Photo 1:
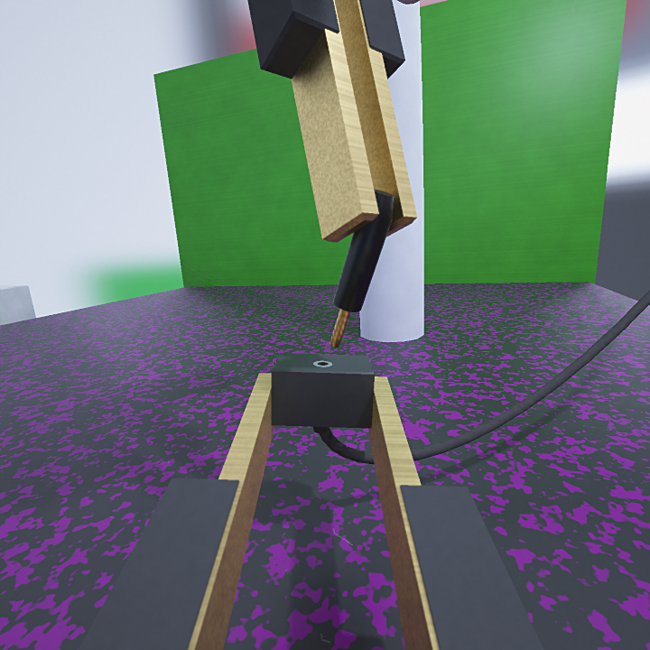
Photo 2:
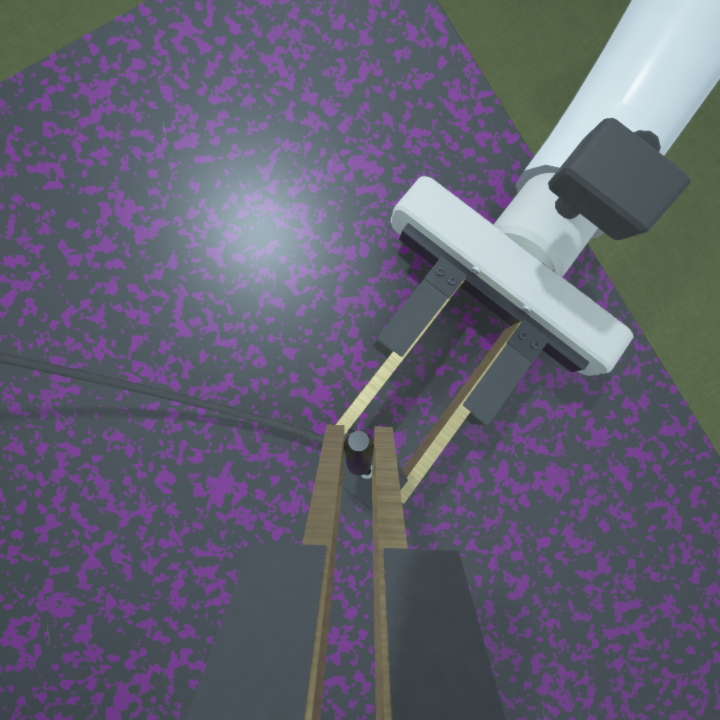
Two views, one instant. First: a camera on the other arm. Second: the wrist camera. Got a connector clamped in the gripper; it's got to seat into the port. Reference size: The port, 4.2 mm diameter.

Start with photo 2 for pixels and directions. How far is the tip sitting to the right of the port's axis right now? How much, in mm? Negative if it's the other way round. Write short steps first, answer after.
Tip at (359, 469), port at (366, 470)
Gap along the axis ≈ 7.2 mm
Pushed straight in, it lands at (359, 466)
Its miss has a component of 7.6 px to the left
Scale that way ≈ 2.09 px/mm
Offset = 7.6 / 2.09 = 3.6 mm
So: -3.6
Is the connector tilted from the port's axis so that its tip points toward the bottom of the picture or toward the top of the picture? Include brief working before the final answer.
Tip at (359, 469)
50 mm back along its center line: (358, 445)
If it were straight, that would be at (357, 502)
The difference has a component of 54.1 px toward the top of the picture
At about 2.94 px/mm, that's 54.1 / 2.94 = 18.4 mm
Its tail end leans asin(18.4 / 50) = 22° that way, so its tip points toward the bottom of the picture
So: down
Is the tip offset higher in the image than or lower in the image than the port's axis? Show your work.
Tip at (359, 469), port at (366, 470)
Gap along the axis ≈ 7.2 mm
Pushed straight in, it lands at (359, 466)
Its miss has a component of 4.3 px toward the top of the picture
Scale that way ≈ 2.11 px/mm
Offset = 4.3 / 2.11 = 2.0 mm
So: higher
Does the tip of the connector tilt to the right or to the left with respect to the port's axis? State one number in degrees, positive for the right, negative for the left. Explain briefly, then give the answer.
Tip at (359, 469)
50 mm back along its center line: (358, 445)
If it were straight, that would be at (357, 502)
The difference has a component of 1.3 px to the right
At about 2.9 px/mm, that's 1.3 / 2.9 = 0.4 mm
Its tail end leans asin(0.4 / 50) = 0° that way
So: 0
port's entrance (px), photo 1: (322, 363)
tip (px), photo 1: (334, 345)
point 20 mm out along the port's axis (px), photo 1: (324, 312)
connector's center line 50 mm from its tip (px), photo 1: (375, 216)
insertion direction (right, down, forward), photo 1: [-0.03, 0.98, 0.21]
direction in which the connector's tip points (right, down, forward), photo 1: [-0.25, 0.84, 0.48]
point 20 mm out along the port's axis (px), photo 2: (367, 481)
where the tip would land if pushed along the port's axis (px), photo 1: (333, 363)
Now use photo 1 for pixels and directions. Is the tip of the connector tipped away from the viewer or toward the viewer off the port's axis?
away
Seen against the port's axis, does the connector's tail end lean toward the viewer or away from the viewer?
toward
